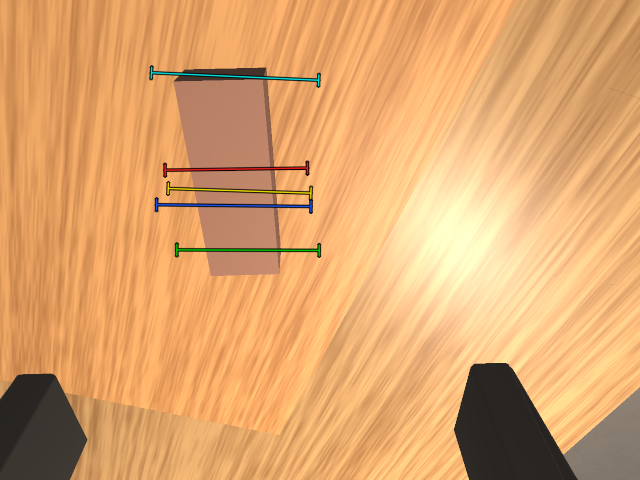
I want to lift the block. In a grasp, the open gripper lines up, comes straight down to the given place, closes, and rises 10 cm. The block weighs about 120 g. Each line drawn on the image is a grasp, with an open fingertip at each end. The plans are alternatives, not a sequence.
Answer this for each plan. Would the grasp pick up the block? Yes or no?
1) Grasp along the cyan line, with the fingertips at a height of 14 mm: Yes
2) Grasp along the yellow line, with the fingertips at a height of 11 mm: Yes
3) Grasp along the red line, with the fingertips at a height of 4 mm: Yes
